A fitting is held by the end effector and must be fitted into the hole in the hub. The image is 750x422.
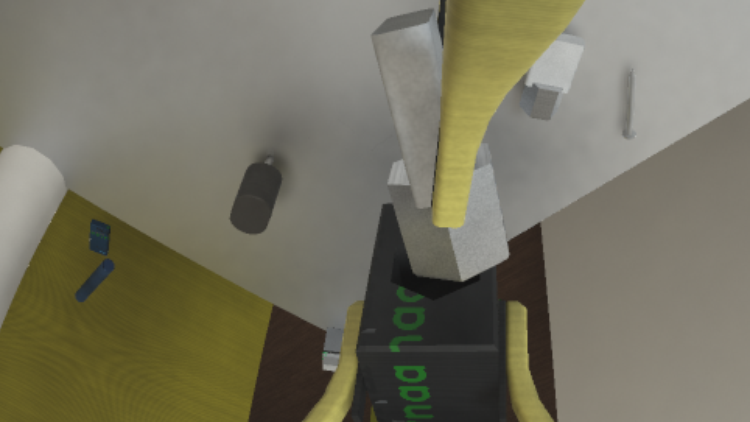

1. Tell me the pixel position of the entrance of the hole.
(436, 263)
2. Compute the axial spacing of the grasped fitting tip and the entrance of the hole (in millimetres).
14.5 mm
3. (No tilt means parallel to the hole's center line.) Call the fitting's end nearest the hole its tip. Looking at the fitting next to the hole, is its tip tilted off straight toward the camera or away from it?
Its tip is tilted off toward the camera.
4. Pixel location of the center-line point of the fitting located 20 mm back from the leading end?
(439, 161)
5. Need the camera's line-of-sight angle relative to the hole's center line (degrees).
46°
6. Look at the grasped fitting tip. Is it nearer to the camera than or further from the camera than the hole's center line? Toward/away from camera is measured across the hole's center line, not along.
nearer
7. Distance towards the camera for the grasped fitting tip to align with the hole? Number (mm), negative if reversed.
-13.1
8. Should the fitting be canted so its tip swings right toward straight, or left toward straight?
Left
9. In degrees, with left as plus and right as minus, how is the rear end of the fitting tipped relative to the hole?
+8°
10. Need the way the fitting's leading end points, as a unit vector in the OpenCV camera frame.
[0.19, 0.84, 0.51]
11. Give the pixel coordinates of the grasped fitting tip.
(461, 254)
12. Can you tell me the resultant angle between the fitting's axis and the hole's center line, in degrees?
16°
